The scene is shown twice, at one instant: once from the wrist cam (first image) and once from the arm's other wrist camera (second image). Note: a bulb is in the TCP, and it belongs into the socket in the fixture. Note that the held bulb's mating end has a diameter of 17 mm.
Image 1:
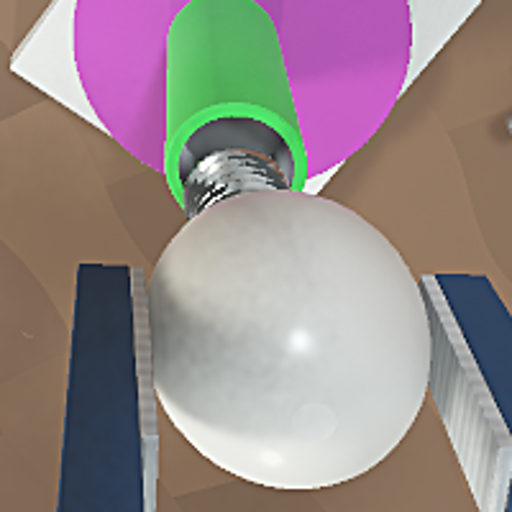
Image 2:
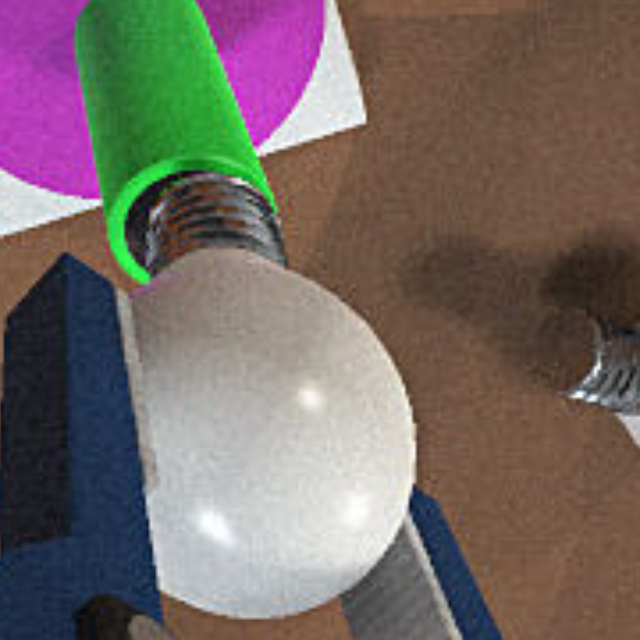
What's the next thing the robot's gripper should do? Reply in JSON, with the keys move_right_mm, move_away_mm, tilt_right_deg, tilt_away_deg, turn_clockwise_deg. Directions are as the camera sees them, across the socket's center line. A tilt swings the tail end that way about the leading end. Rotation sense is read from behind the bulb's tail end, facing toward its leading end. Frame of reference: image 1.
{"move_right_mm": 0.5, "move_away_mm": -3.0, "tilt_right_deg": -6, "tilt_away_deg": 2, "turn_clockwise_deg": 0}
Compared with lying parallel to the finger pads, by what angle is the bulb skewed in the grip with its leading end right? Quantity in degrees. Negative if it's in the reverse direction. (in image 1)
-1
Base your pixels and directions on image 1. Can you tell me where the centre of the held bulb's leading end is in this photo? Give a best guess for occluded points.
(235, 194)
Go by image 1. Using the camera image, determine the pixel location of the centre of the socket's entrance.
(236, 168)
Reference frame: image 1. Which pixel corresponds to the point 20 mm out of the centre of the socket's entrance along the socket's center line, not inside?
(243, 234)
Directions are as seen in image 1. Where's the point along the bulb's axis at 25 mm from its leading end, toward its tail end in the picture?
(264, 278)
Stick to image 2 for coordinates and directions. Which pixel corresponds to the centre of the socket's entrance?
(192, 228)
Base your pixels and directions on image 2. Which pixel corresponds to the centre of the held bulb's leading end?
(212, 225)
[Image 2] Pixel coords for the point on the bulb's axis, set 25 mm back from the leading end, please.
(227, 351)
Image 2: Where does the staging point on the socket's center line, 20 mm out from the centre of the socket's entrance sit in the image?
(220, 327)
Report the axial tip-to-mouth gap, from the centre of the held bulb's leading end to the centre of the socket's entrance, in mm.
2.9
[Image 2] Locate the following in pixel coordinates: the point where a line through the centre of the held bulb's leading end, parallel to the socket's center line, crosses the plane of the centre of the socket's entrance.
(208, 212)
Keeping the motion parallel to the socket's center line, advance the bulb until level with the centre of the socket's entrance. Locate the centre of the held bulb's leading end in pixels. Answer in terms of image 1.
(234, 186)
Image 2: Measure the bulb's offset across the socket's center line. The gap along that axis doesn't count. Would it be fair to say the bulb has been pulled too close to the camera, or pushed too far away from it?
pulled
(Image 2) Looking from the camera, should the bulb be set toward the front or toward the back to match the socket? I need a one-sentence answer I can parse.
It should be set toward the back.
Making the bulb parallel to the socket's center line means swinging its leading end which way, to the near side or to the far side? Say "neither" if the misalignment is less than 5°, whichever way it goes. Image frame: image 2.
neither
